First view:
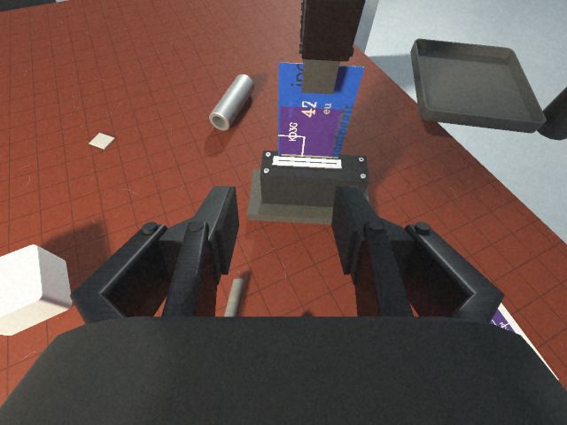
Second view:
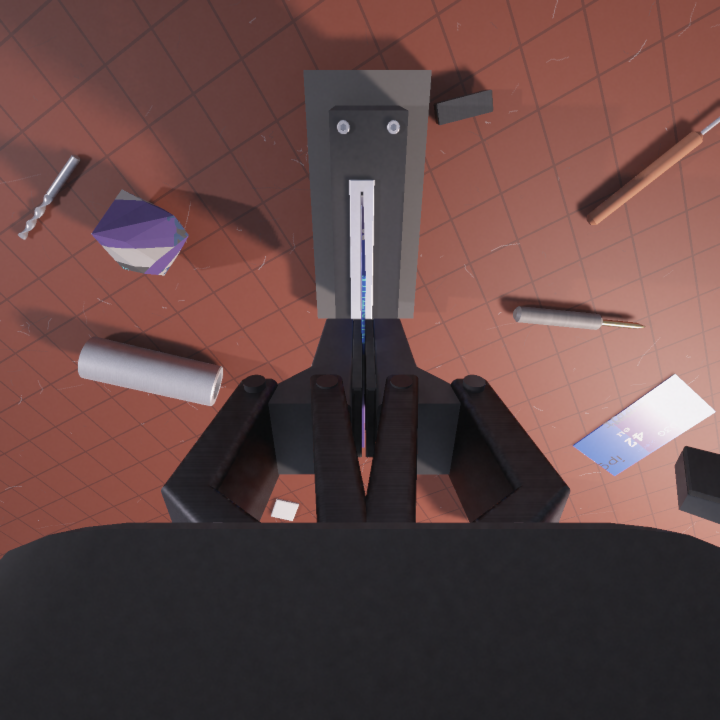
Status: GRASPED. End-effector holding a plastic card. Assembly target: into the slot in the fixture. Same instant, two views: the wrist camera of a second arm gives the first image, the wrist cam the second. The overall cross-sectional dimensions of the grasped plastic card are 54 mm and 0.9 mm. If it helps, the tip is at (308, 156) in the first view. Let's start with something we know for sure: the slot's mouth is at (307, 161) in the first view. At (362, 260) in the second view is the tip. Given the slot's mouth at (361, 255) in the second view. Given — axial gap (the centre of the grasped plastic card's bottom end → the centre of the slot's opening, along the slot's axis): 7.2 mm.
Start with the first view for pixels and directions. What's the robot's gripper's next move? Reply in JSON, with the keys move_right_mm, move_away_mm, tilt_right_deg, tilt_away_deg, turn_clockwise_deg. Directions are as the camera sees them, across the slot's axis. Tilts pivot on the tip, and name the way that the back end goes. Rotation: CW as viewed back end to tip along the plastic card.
{"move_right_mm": -0.1, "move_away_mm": 0.1, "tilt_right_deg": 0, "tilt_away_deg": 0, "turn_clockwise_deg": 0}
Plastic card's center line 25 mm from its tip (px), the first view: (311, 136)
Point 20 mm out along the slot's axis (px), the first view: (309, 146)
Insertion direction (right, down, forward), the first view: [-0.02, 0.50, 0.87]
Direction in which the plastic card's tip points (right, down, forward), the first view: [-0.02, 0.50, 0.87]
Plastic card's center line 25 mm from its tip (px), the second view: (362, 283)
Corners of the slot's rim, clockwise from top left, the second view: (360, 194), (363, 194), (363, 308), (360, 308)
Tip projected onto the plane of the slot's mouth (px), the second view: (362, 255)
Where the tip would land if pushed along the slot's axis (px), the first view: (307, 162)
